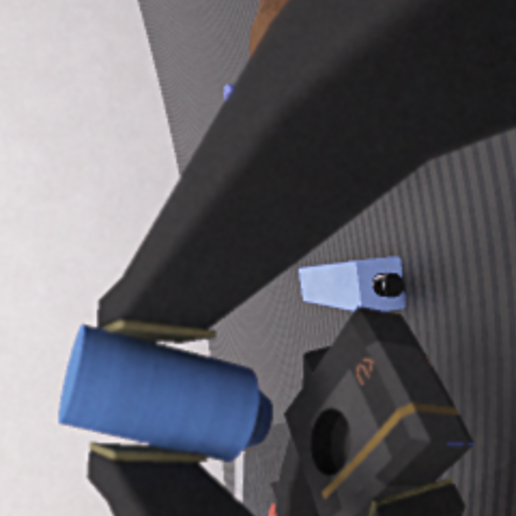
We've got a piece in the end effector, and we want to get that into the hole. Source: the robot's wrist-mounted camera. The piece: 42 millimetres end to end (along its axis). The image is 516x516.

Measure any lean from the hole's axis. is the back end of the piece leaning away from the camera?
yes
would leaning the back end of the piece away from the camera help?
no
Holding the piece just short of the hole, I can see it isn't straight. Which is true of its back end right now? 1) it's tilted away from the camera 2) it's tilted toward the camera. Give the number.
1
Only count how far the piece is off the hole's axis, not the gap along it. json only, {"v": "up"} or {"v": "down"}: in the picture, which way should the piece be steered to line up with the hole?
{"v": "down"}
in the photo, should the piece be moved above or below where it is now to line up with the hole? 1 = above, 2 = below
2
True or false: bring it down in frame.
True
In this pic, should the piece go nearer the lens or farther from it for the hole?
Nearer
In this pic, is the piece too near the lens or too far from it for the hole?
Too far
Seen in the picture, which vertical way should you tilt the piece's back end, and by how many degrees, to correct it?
Down, 10°
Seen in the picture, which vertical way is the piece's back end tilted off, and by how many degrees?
Up, 10°
